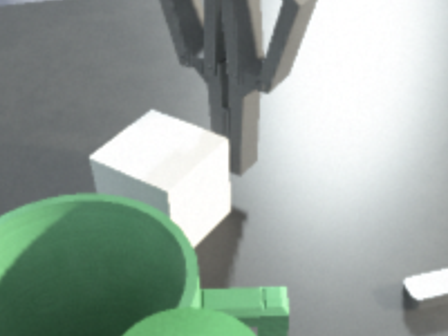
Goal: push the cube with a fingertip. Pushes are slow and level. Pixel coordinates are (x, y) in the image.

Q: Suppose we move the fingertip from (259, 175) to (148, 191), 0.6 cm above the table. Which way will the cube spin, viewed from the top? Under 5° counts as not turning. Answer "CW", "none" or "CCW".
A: CCW
